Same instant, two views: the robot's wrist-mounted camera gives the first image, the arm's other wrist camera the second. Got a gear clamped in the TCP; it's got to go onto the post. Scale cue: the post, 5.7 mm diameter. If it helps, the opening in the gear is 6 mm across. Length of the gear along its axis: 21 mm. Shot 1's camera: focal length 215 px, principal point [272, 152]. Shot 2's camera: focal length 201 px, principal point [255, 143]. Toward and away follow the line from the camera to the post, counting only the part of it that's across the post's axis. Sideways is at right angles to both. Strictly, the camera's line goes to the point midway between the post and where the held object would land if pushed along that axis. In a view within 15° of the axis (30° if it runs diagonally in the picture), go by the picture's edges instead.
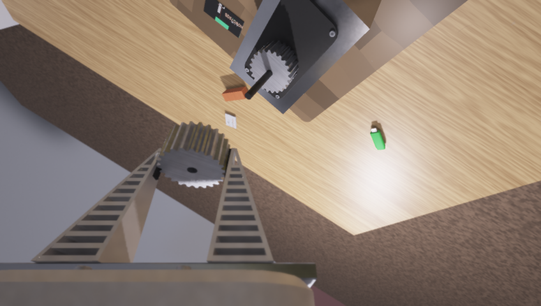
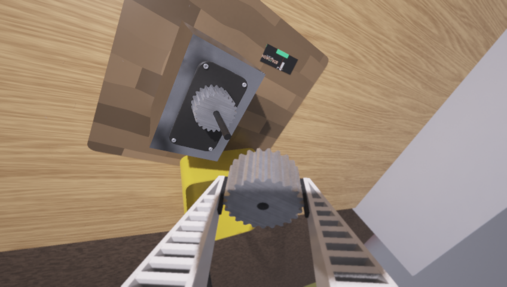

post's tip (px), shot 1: [248, 96]
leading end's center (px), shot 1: [199, 144]
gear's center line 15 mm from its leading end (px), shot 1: [194, 162]
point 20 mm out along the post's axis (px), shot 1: [234, 111]
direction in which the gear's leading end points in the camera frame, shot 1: [0.00, -0.76, 0.65]
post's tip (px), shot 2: [227, 137]
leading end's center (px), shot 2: [263, 175]
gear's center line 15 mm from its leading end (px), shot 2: [263, 196]
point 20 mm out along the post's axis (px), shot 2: [235, 152]
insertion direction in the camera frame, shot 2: [-0.37, -0.57, 0.74]
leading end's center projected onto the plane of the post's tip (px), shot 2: [236, 128]
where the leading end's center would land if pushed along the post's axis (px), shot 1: [240, 101]
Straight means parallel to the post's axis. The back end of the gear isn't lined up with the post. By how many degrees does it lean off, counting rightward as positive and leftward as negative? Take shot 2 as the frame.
-23°
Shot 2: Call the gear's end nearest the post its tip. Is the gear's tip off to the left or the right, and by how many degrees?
The right, 23°
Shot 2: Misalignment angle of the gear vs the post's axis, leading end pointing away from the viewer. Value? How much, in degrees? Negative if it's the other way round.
9
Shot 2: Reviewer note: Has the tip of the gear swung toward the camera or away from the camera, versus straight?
The tip has swung 9° away from the camera.
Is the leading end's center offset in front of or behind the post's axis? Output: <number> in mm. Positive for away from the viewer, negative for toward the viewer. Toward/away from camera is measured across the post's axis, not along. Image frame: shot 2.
-3.7
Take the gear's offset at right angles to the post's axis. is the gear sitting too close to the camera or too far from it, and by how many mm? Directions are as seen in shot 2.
too close to the camera, 3.7 mm
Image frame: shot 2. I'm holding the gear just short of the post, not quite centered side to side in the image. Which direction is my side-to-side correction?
Leftward.
